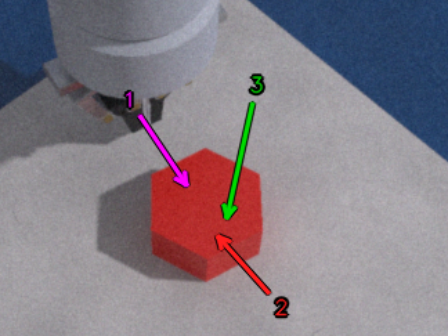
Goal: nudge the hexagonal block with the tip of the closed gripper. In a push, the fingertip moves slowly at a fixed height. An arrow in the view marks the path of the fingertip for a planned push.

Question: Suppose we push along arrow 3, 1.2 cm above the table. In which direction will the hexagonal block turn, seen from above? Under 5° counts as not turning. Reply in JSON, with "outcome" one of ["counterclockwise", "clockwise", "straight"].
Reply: {"outcome": "clockwise"}
